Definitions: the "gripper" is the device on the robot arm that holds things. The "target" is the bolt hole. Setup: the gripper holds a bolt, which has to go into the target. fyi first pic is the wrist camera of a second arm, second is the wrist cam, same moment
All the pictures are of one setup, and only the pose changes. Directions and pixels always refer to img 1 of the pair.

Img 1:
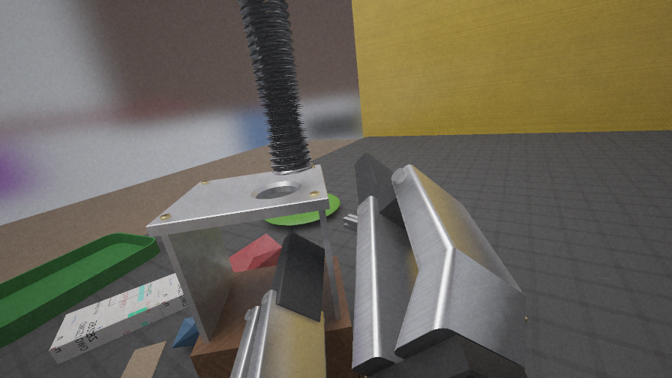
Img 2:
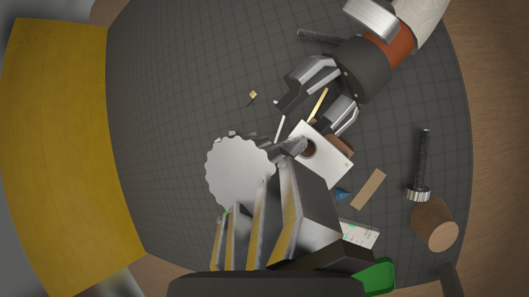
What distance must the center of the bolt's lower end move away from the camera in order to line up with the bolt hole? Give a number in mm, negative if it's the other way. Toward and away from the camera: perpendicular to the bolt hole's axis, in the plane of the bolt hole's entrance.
+3

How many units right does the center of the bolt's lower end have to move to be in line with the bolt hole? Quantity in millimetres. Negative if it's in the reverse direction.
-9

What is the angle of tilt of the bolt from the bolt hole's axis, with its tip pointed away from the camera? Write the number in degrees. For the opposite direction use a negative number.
-4
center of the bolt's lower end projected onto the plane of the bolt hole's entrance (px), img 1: (296, 187)
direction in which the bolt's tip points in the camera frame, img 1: [0.13, 0.95, 0.28]

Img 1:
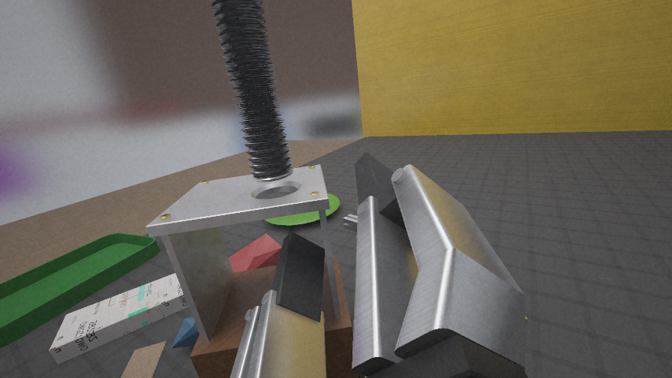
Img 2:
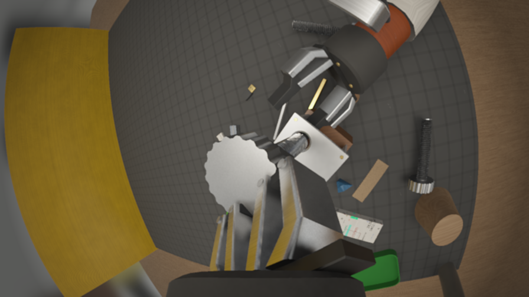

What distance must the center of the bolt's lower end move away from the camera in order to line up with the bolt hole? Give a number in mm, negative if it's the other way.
0

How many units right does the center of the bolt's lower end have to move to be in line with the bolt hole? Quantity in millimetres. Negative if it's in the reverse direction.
0

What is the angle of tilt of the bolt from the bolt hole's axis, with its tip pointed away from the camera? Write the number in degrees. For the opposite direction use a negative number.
0
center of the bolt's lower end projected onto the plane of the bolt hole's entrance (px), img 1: (276, 189)
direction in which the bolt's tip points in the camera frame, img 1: [0.12, 0.93, 0.34]

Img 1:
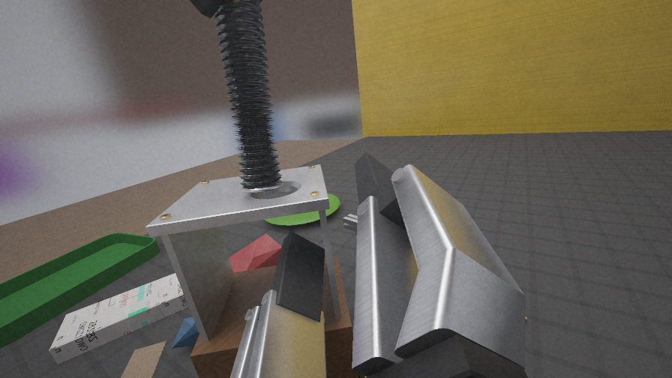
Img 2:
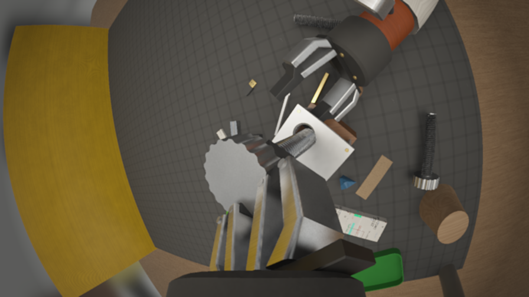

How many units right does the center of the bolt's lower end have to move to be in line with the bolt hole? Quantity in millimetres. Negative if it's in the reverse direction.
+6

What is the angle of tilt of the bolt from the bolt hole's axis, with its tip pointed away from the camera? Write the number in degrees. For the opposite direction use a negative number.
-6
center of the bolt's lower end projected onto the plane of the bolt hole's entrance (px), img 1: (263, 191)
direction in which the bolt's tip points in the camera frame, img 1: [0.08, 0.97, 0.22]
